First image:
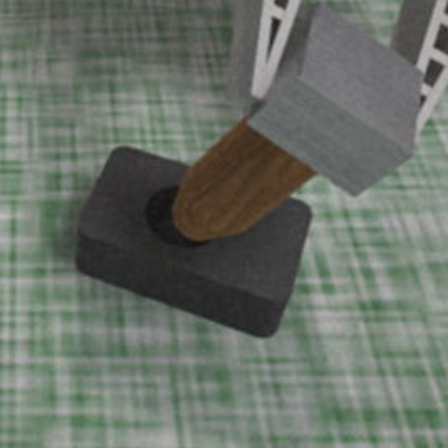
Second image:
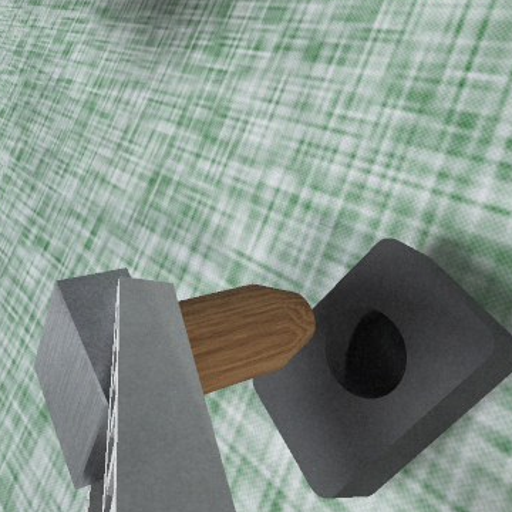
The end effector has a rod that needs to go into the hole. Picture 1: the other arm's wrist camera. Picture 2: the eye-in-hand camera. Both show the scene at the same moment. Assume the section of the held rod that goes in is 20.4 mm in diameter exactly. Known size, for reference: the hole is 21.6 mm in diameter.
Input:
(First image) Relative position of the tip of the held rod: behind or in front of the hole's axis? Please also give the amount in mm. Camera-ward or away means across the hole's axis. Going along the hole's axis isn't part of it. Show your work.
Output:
The first image: tip at (192, 219), hole at (183, 215)
The second image: tip at (297, 316), hole at (363, 351)
Let g be the gap along the axis, d the offset away from the first image's camera, and s the offset to the right in the first image
s ≈ 2.5 mm
In the first image it looks -0.5 mm out along the axis: 0.61 g + 0.79 d - 0.01 s = -0.5
In the second image it looks 16.5 mm out along the axis: 0.45 g - 0.76 d + 0.47 s = 16.5
Solving: g = 14.3 mm, d = -11.7 mm
=> In front, 11.7 mm

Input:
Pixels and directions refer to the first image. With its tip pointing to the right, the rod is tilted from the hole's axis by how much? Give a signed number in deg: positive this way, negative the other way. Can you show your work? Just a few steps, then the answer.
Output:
Tip at (192, 219)
50 mm back along its center line: (318, 113)
If it were straight, that would be at (221, 83)
The difference has a component of 101.7 px to the right
At about 4.74 px/mm, that's 101.7 / 4.74 = 21.5 mm
Its tail end leans asin(21.5 / 50) = 25° that way, so its tip points to the left
=> -25

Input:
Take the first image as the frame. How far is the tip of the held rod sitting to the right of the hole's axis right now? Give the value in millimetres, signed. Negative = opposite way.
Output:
2.5
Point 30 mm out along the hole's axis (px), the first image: (197, 145)
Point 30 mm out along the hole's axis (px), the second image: (299, 334)
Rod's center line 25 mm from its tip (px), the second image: (220, 338)
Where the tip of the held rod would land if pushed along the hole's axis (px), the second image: (326, 324)
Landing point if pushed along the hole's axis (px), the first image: (185, 251)

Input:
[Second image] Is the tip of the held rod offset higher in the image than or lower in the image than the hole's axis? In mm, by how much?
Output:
Higher, 3.8 mm

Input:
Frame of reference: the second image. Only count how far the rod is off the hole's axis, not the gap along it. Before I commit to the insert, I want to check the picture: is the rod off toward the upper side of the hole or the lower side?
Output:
It's off toward the upper side in the picture.
